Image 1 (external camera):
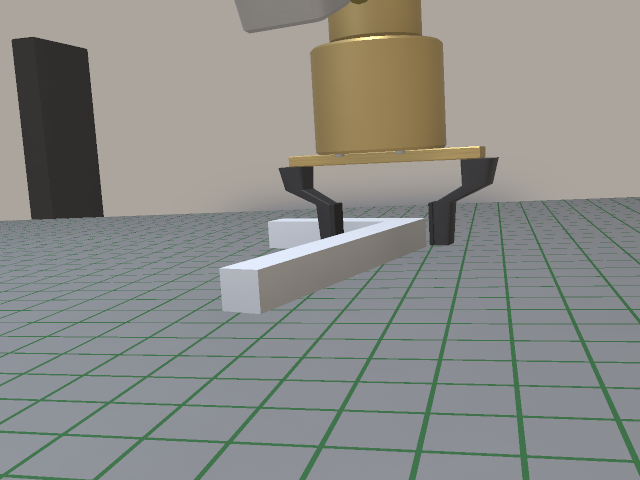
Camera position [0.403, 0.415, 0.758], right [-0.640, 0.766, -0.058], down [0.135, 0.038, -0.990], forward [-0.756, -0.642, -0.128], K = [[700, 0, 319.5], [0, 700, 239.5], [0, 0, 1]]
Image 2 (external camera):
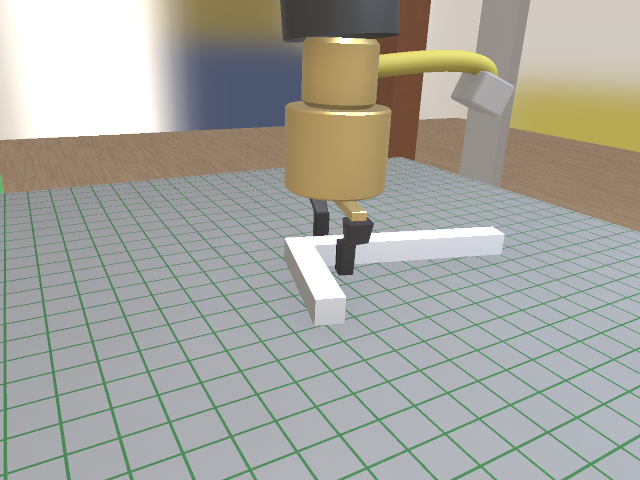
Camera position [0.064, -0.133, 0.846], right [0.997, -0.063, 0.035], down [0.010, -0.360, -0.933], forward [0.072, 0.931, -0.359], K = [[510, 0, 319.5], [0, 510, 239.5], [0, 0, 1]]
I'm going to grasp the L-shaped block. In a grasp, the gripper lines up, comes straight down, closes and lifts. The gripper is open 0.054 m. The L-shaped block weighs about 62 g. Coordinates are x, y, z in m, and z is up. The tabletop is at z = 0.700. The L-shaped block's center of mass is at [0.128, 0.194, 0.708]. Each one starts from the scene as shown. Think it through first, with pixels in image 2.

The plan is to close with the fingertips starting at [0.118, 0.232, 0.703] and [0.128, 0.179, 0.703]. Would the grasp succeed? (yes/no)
Open fingertips: [352, 242] and [377, 271]
Their height above the table: 0.003 m
Way in: clear.
The fingers overlap it by 0.013 m from their tips.
Width at the pads: 0.016 m
Once gripped, the pads press on it head-on.
Weight: about 62 g
Center of mass: [373, 256], 0.015 m horizontally from the middle of where it's gripped
The pads can hold that.
Answer: yes

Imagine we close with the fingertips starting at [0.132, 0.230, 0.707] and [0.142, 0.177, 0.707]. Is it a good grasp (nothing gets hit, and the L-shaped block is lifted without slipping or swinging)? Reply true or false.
Open fingertips: [371, 239] and [398, 268]
Their height above the table: 0.007 m
Way in: clear.
The fingers overlap it by 0.010 m from their tips.
Width at the pads: 0.017 m
Once gripped, the pads press on it head-on.
Weight: about 62 g
Center of mass: [373, 256], 0.018 m horizontally from the middle of where it's gripped
The pads can hold that.
Answer: true

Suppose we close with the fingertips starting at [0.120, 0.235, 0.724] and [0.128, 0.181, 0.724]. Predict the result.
Open fingertips: [356, 216] and [378, 242]
Their height above the table: 0.024 m
Way in: clear.
Between the pads: nothing. They close 0.007 m short of it.
Answer: The fingers miss it, and close on air.

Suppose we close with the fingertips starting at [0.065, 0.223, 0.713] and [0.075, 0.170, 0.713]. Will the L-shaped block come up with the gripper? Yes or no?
Open fingertips: [283, 235] and [300, 264]
Their height above the table: 0.013 m
Way in: a finger hits the L-shaped block at [295, 259].
Answer: No

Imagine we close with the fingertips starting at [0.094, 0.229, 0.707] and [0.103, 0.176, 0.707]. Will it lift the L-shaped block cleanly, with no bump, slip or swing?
Open fingertips: [322, 240] and [342, 269]
Their height above the table: 0.007 m
Way in: clear.
The fingers overlap it by 0.010 m from their tips.
Width at the pads: 0.016 m
Once gripped, the pads press on it head-on.
Weight: about 62 g
Center of mass: [373, 256], 0.031 m horizontally from the middle of where it's gripped
The pads can hold that.
Answer: Yes.
